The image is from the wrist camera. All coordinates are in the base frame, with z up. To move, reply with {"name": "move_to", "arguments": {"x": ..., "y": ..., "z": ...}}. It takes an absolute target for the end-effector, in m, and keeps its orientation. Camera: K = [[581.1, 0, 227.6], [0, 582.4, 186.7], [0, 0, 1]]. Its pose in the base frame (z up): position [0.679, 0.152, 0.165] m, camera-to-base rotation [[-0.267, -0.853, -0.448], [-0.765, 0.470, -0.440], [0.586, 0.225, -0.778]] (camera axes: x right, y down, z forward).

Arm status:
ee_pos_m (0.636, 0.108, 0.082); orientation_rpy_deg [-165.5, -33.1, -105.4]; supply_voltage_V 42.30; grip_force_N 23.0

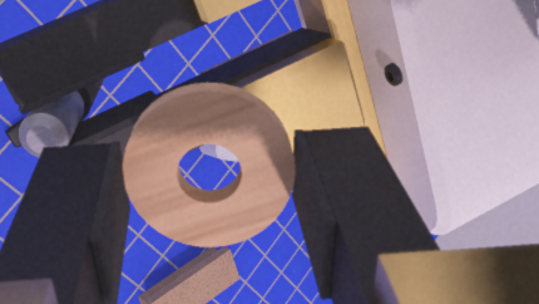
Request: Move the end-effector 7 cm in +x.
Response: {"name": "move_to", "arguments": {"x": 0.706, "y": 0.108, "z": 0.082}}
